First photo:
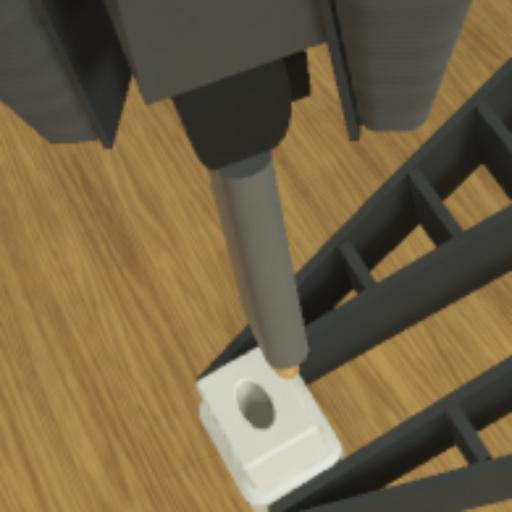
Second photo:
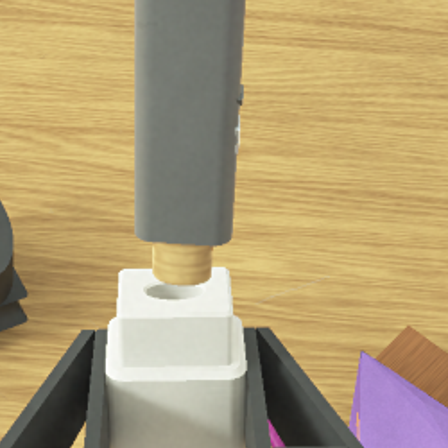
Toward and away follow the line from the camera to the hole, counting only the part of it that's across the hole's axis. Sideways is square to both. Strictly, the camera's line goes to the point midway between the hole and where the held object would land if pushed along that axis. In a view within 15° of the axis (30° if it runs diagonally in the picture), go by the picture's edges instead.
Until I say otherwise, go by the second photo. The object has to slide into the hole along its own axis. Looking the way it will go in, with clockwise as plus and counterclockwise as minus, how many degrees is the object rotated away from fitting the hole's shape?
+5°
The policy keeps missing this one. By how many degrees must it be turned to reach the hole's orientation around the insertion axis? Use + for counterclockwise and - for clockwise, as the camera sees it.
5°
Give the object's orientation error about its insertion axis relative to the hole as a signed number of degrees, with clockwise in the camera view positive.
5°
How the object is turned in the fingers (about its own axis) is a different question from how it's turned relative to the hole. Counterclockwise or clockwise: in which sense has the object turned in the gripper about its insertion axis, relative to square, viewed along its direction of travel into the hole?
Counterclockwise
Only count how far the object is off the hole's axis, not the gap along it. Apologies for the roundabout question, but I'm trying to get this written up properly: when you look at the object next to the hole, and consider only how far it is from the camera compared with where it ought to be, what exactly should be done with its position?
Move it farther from the camera
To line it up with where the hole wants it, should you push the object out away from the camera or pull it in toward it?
Push out
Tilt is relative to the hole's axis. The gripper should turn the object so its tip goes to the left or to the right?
So the tip goes to the right.
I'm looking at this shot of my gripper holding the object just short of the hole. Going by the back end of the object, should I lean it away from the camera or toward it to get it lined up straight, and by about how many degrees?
Away from the camera, 5°
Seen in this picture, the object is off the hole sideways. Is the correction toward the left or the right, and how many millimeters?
Toward the left, 0.8 mm
